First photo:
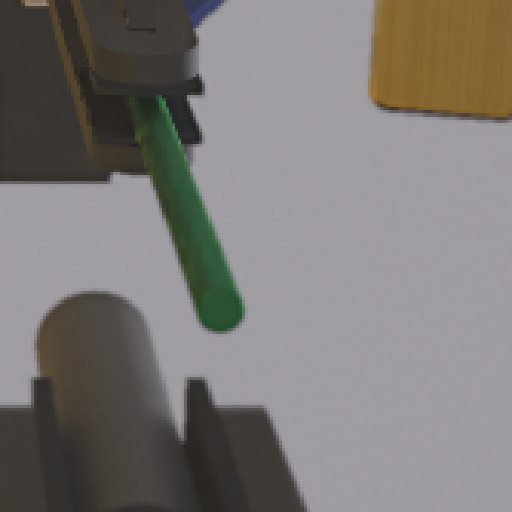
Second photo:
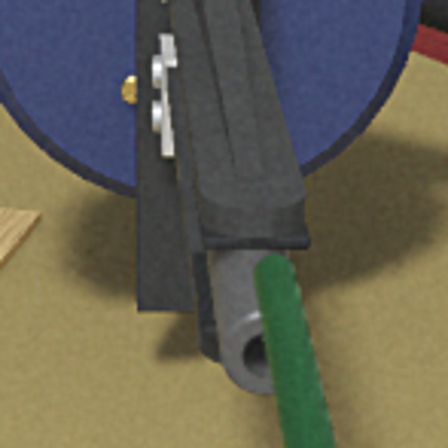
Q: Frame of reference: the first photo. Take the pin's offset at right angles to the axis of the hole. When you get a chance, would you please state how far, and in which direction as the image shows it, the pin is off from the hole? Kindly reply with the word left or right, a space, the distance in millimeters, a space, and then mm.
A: right 10.4 mm

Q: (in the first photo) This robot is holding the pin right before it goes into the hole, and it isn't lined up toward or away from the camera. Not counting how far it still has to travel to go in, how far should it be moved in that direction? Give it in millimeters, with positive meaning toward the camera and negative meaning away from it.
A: +3.1 mm

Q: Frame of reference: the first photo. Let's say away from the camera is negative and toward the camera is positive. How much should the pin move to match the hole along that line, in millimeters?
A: +3.1 mm
